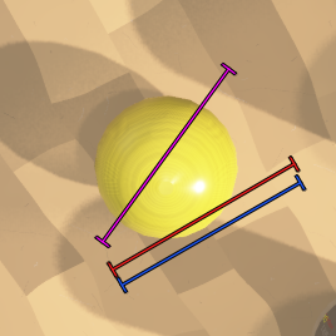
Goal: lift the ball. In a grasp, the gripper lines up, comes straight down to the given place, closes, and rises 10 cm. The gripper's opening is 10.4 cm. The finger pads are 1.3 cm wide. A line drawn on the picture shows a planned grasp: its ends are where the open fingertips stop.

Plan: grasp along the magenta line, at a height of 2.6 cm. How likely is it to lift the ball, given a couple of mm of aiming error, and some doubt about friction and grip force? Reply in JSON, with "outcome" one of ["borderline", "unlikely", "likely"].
{"outcome": "likely"}
